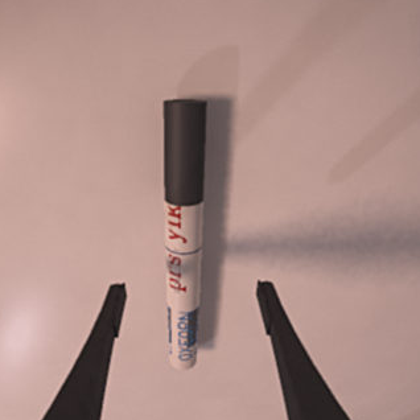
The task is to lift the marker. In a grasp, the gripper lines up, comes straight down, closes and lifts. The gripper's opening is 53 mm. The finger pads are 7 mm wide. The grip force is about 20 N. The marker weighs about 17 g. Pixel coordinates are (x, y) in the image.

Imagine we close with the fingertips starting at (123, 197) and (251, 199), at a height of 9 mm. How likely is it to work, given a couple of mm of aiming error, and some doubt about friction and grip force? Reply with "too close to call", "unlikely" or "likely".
too close to call
